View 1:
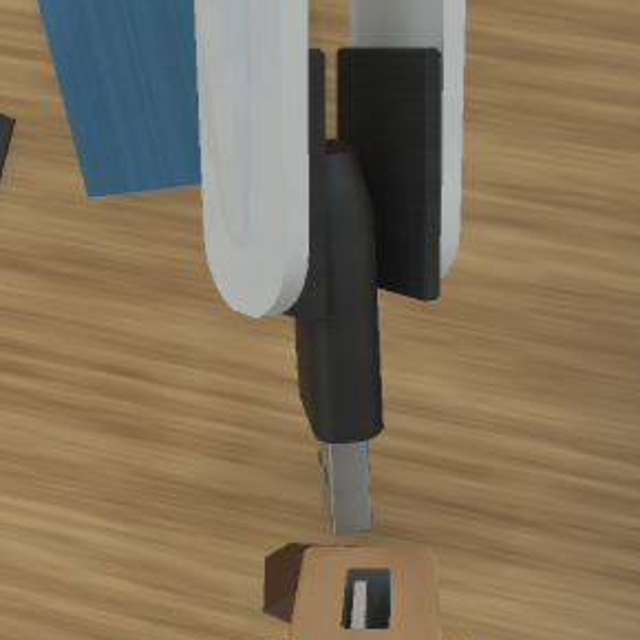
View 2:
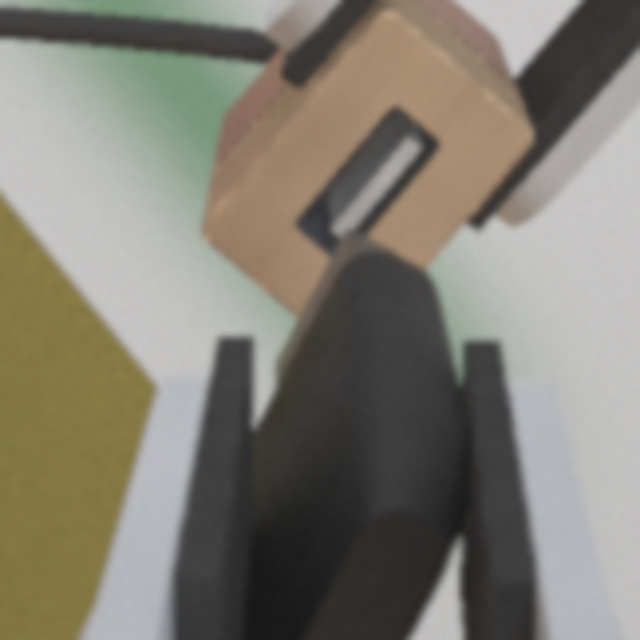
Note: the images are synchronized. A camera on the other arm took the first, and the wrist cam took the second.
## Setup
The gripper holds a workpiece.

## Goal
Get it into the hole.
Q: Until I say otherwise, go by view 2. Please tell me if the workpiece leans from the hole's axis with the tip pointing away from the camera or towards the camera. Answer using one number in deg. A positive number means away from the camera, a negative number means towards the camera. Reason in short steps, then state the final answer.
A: Tip at (336, 308)
30 mm back along its center line: (355, 502)
If it were straight, that would be at (338, 491)
The difference has a component of 12.5 px away from the camera
At about 16.45 px/mm, that's 12.5 / 16.45 = 0.8 mm
Its rear end leans asin(0.8 / 30) = 2° that way, so its tip points towards the camera
=> -2
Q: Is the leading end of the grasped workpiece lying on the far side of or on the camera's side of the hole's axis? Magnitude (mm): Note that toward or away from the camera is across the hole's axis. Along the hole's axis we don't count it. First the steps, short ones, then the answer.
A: View 2: tip at (336, 308), hole at (367, 184)
View 1: tip at (344, 510), hole at (367, 596)
Let g be the gap along the axis, d the offset away from view 2's camera, and s the offset to the right in view 2
s ≈ -2.9 mm
In view 2 it looks 8.8 mm out along the axis: 0.29 g + 0.96 d + 0.03 s = 8.8
In view 1 it looks 9.5 mm out along the axis: 0.87 g + 0.38 d - 0.33 s = 9.5
Solving: g = 6.7 mm, d = 7.2 mm
=> Far side, 7.2 mm
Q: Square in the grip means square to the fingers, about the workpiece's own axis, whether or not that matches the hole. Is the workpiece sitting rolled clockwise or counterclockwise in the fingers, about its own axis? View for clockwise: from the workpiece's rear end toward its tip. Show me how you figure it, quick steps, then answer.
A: Across its tip, its midline runs from (310, 295) to (362, 322)
Square in the fingers, that would run from (306, 309) to (365, 308)
So it's rolled about 27° clockwise
=> Clockwise
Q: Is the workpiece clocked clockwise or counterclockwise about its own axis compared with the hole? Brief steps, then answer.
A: Across its tip, its midline runs from (310, 295) to (362, 322)
Matched to the hole, that would run from (313, 290) to (358, 327)
So it's rolled about 12° counterclockwise
=> Counterclockwise
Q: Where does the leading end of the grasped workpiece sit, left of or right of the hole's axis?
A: Left
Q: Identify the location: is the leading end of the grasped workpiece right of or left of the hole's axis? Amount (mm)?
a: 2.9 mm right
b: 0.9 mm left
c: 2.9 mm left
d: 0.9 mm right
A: c
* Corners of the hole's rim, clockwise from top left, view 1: (346, 567), (391, 568), (389, 629), (340, 628)
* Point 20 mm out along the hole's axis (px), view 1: (366, 427)
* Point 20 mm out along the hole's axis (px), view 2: (374, 272)
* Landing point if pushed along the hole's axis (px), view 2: (335, 277)
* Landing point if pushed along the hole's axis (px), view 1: (345, 563)
